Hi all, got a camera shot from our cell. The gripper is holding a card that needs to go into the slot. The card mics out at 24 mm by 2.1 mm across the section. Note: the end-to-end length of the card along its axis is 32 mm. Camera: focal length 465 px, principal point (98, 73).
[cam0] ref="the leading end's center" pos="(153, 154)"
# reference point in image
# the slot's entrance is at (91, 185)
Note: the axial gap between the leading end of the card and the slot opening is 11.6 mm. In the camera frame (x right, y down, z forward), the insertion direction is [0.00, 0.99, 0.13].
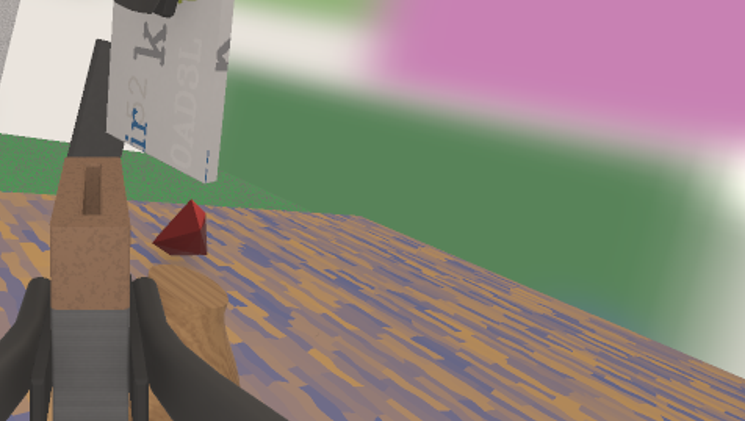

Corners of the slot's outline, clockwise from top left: (86, 164), (98, 164), (99, 213), (81, 213)
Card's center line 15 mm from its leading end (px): (161, 55)
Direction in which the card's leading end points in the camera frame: [-0.05, 0.99, 0.16]
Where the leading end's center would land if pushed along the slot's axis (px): (152, 227)
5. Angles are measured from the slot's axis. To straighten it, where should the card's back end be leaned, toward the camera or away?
It should be leaned away from the camera.
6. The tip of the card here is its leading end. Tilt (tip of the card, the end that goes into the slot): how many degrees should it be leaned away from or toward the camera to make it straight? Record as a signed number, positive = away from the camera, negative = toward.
-2°
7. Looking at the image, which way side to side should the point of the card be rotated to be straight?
Right
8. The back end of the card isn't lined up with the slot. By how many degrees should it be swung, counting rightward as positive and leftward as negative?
-3°
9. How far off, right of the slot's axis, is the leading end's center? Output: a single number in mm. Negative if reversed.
+10
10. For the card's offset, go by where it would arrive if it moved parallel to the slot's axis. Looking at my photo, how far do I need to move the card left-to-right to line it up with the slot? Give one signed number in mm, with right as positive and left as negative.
-10 mm
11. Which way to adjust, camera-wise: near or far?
Far.
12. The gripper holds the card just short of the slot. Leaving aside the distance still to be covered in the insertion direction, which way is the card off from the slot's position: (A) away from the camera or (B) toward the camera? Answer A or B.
B
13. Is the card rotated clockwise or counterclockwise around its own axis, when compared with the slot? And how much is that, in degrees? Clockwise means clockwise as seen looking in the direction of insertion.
31° counterclockwise
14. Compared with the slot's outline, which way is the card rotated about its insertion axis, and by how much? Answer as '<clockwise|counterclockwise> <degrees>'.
counterclockwise 31
